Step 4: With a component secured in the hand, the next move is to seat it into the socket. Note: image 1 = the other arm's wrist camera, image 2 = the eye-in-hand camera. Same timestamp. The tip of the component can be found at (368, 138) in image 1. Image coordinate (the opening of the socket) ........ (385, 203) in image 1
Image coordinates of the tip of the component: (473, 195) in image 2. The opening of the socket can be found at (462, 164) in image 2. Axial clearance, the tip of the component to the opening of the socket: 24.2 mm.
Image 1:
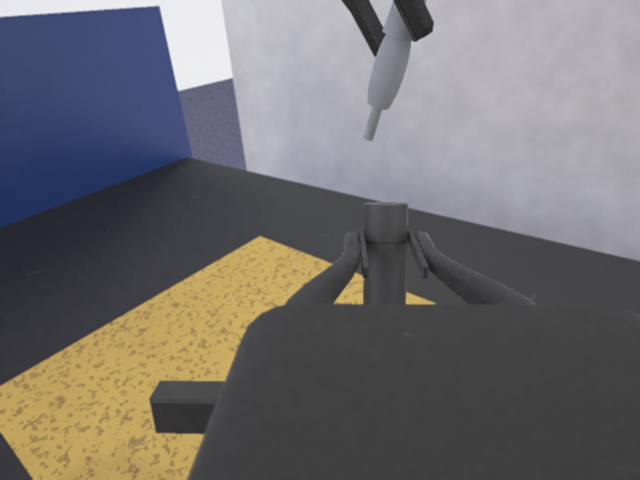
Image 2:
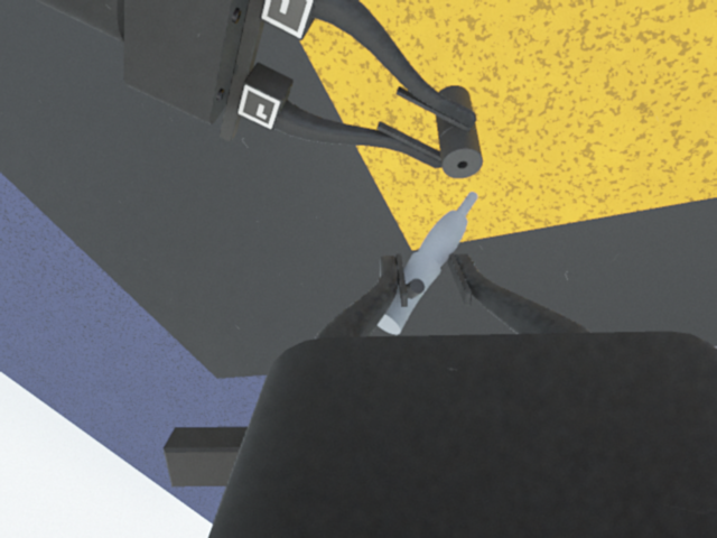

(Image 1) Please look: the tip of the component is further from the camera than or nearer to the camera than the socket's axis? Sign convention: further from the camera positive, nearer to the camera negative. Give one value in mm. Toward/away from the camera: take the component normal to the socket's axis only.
-3.6
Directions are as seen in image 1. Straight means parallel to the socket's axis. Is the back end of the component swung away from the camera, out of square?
No
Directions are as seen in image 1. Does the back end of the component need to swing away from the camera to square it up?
Yes
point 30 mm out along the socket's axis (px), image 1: (386, 123)
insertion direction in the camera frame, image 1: [0.01, 0.99, 0.14]
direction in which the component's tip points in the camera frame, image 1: [-0.21, 0.76, 0.62]
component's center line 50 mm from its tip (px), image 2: (405, 293)
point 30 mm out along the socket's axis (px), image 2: (471, 220)
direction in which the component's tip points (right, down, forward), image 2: [0.55, -0.71, 0.44]
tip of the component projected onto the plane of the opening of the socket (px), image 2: (465, 150)
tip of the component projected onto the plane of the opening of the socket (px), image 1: (367, 203)
